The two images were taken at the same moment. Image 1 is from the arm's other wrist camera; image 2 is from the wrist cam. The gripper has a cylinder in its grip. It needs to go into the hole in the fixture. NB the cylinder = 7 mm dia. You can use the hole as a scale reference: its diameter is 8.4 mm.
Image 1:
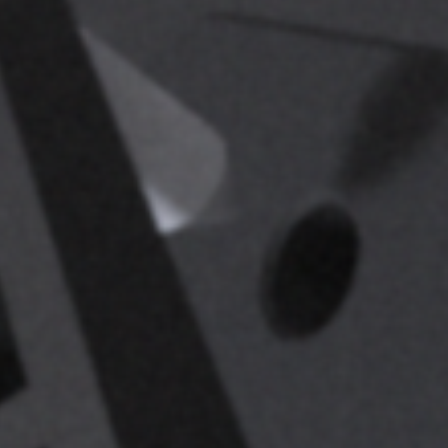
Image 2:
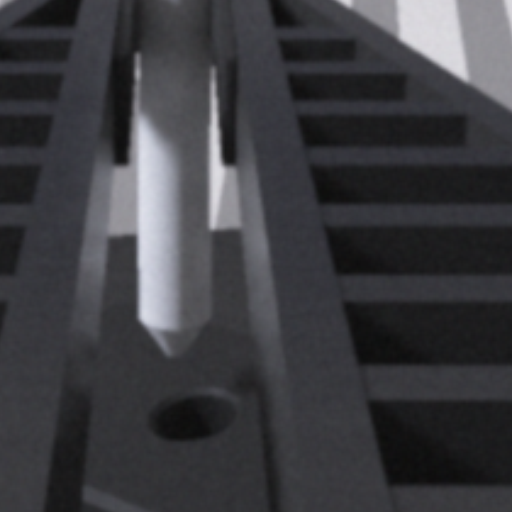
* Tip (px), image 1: [225, 211]
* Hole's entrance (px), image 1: [308, 265]
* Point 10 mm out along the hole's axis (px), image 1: [184, 210]
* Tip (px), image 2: [175, 353]
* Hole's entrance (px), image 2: [194, 413]
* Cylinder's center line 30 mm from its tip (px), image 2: [175, 62]
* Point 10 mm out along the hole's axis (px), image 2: [175, 325]
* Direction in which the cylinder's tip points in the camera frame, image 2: [0.00, 0.97, 0.25]
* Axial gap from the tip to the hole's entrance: 5.6 mm
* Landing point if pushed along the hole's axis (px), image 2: [185, 402]
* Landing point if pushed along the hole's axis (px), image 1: [293, 242]

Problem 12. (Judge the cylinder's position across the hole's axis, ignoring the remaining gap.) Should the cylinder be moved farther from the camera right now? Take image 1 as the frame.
No

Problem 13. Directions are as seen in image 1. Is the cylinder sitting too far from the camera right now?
Yes

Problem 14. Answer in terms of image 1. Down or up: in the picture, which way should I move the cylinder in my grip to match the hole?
down

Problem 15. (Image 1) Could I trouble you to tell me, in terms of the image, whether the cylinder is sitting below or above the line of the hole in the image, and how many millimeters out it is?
Above, 0.9 mm

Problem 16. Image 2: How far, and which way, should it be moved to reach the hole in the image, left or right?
0.6 mm right

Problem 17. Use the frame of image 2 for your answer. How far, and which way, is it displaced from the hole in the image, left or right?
0.6 mm left
